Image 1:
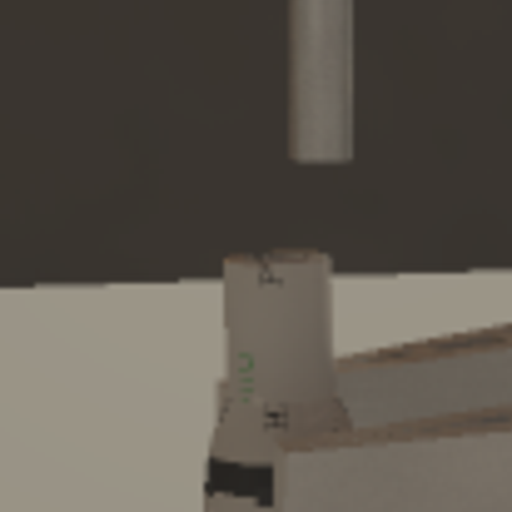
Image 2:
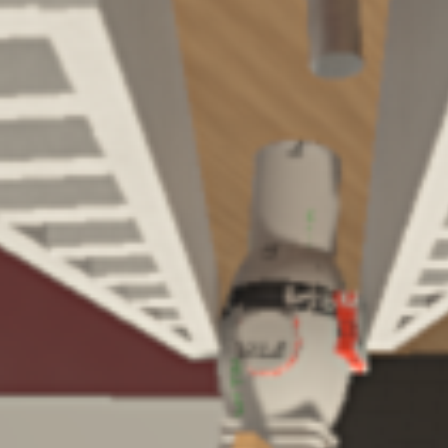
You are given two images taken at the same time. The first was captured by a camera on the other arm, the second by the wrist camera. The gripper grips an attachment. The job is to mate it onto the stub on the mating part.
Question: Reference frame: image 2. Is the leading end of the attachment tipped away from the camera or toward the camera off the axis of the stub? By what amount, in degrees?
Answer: 0 degrees

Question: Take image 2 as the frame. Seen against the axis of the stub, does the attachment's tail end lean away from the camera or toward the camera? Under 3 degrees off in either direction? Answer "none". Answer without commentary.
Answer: none

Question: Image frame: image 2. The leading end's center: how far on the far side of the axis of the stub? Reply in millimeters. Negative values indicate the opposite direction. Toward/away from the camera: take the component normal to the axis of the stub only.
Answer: 7.7

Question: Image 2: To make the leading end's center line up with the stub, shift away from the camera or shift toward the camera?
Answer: toward

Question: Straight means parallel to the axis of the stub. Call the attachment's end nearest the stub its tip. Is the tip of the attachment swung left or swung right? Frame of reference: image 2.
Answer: It's swung right.
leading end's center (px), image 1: (276, 256)
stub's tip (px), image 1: (322, 158)
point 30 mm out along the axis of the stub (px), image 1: (321, 393)
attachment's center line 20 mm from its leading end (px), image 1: (282, 425)
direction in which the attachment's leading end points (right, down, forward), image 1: [-0.04, -0.99, 0.10]
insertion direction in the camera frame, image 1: [0.00, -1.00, -0.01]
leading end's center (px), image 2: (298, 158)
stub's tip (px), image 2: (337, 66)
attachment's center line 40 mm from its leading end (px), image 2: (279, 418)
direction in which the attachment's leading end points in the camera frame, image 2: [0.07, -0.95, 0.30]
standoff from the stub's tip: 10.8 mm
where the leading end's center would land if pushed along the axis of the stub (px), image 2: (294, 93)
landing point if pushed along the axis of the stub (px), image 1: (277, 167)

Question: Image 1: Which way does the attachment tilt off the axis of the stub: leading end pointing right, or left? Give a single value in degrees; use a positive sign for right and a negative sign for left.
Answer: -2

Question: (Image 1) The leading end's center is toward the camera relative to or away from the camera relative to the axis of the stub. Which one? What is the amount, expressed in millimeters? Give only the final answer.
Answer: toward, 8.5 mm

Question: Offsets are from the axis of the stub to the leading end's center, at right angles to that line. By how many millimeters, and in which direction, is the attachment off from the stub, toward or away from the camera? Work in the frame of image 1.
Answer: 8.5 mm toward the camera
